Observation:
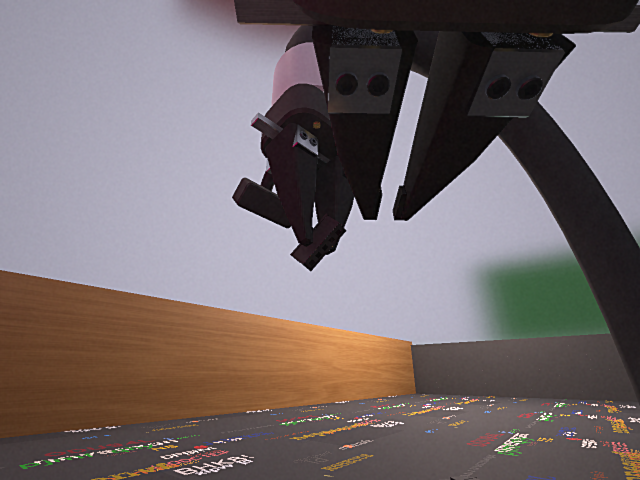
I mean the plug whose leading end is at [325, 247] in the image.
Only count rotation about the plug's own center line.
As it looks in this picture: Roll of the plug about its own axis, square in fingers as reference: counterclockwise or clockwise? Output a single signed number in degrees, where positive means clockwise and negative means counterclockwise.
16.2
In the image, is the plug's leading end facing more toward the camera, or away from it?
toward
